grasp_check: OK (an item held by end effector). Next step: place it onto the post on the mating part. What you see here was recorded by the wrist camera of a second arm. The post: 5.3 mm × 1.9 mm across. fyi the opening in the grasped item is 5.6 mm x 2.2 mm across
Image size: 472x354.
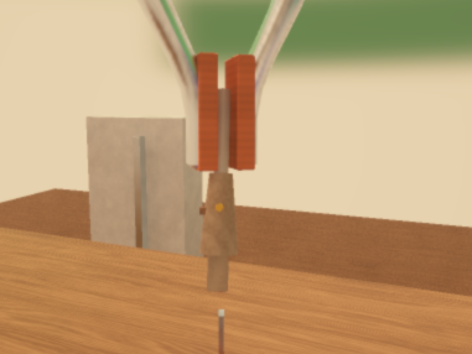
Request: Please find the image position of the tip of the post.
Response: [221, 312]
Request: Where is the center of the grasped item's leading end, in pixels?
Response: [217, 288]
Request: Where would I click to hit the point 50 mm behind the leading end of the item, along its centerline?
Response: [221, 142]
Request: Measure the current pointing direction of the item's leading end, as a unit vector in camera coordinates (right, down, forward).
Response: [-0.03, 0.99, -0.13]
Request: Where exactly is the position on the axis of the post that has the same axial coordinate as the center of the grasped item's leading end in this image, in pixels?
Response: [221, 288]
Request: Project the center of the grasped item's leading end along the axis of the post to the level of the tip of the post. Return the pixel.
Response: [217, 312]
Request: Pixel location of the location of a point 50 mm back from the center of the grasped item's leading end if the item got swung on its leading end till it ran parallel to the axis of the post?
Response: [217, 141]
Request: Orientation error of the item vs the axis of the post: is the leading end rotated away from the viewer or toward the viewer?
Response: Toward
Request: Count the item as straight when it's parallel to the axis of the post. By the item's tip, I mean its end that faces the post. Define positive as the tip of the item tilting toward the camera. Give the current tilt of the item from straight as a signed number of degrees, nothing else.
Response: 9
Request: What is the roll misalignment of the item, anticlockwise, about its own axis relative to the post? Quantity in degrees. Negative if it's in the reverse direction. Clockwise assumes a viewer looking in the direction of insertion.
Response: -1
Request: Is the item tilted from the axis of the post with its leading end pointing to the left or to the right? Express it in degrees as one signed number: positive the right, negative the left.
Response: -2
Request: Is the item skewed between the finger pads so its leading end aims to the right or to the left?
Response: Left
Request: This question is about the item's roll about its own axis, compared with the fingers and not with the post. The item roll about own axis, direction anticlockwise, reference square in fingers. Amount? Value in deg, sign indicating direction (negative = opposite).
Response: -17
